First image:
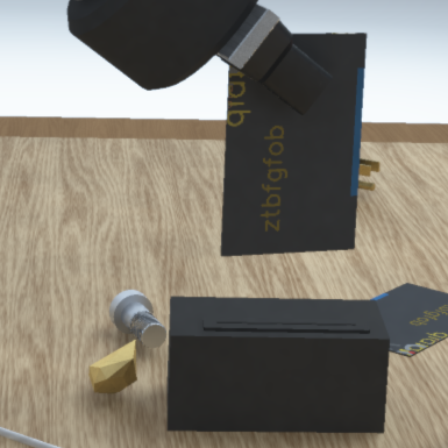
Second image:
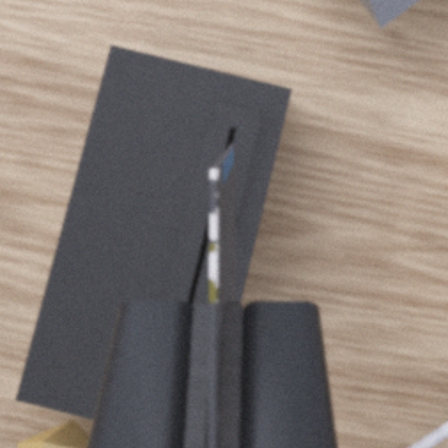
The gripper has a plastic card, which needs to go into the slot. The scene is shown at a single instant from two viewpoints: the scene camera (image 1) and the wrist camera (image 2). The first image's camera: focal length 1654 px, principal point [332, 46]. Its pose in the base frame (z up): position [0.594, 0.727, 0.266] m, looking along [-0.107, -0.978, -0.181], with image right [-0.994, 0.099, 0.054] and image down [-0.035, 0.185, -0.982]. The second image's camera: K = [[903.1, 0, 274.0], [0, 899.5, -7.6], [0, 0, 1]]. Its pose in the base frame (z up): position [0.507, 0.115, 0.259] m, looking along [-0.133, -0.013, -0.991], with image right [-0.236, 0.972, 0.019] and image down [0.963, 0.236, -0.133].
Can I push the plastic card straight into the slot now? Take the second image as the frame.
Not yet. Twist the plastic card 14° clockwise, as seen from its back end. Move the plastic card 7.3 mm left and 3.2 mm toward the top of the picture. Then guide it straight in.
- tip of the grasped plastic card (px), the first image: [288, 252]
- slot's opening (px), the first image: [286, 323]
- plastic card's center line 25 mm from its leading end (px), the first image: [291, 190]
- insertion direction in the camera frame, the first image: [-0.05, 0.98, 0.18]
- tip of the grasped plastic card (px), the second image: [233, 279]
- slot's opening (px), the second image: [205, 241]
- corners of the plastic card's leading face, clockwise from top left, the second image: [231, 150], [236, 150], [234, 413], [230, 413]
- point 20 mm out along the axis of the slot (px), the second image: [200, 254]
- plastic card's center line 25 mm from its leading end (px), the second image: [229, 305]
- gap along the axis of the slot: 31.4 mm
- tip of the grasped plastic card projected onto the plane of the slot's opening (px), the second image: [236, 254]
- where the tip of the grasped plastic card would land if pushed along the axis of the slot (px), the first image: [284, 330]
